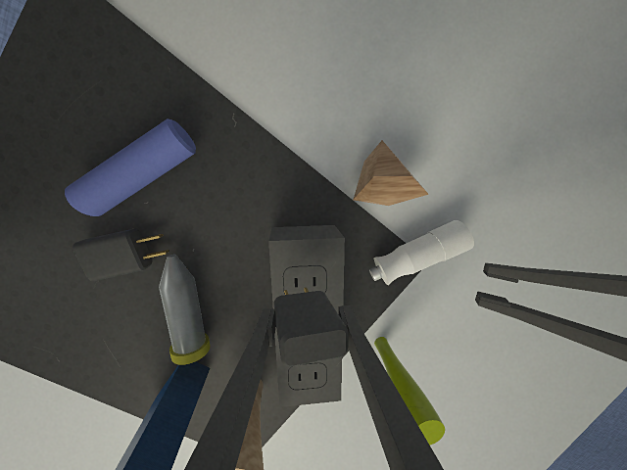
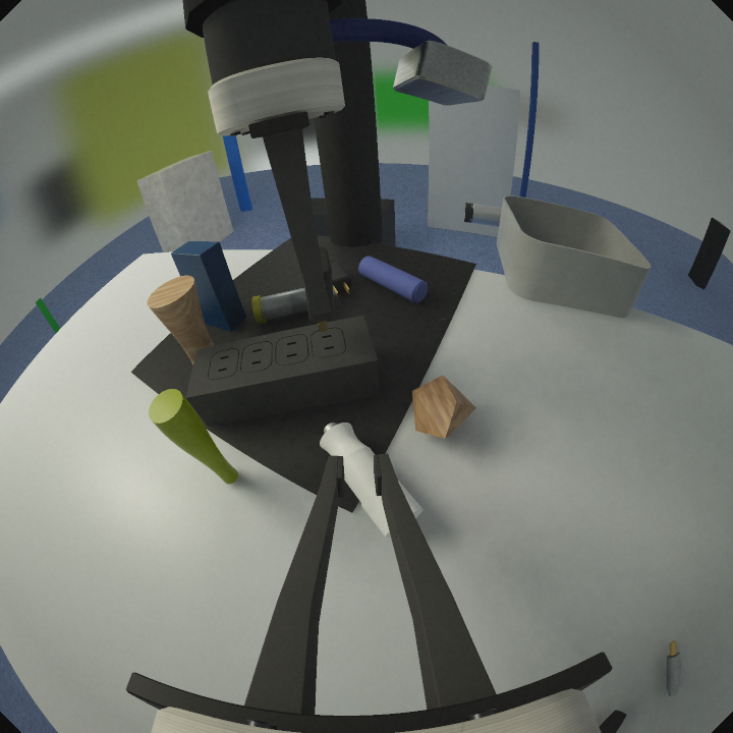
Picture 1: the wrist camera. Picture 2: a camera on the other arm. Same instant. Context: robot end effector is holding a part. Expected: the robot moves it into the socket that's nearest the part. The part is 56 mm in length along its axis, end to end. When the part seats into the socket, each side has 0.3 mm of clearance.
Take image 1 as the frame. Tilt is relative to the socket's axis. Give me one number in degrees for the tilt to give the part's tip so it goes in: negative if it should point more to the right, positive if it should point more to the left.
-7°
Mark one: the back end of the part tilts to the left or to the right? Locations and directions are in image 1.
right
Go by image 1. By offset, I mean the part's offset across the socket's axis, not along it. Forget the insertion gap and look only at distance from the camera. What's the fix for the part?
Move it toward the camera.
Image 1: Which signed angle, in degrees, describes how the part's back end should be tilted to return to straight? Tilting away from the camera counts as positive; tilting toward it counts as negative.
+3°
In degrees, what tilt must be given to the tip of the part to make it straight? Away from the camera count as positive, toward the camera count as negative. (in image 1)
-3°
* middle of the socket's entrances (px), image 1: [305, 282]
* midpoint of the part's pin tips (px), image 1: [295, 293]
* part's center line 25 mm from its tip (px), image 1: [302, 312]
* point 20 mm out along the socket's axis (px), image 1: [307, 296]
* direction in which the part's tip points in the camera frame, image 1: [-0.22, -0.20, 0.96]
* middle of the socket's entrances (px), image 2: [327, 342]
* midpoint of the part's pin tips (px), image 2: [322, 324]
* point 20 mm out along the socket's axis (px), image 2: [323, 320]
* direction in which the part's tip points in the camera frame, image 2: [-0.03, 0.59, 0.81]
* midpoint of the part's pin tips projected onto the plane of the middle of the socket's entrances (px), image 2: [324, 336]
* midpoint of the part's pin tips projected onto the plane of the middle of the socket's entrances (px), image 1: [295, 284]
